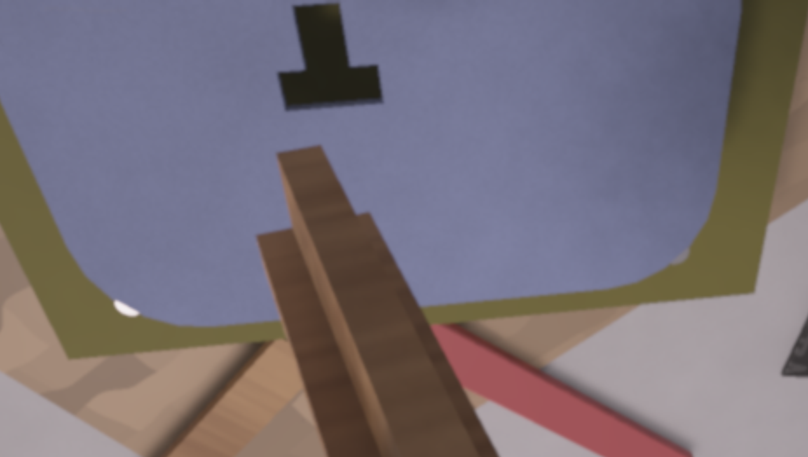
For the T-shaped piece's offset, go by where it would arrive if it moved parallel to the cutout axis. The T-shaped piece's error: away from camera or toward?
Away from the camera.
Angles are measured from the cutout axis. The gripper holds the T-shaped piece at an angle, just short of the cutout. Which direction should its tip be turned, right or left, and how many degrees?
Right, 14 degrees
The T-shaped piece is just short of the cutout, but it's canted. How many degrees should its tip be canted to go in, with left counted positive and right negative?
-14°
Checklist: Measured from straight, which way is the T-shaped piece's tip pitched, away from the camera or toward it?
The tip is pitched 4° away from the camera.
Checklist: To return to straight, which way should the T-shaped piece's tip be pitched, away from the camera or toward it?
The tip should be pitched 4° toward the camera.
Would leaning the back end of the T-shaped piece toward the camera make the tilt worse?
Yes
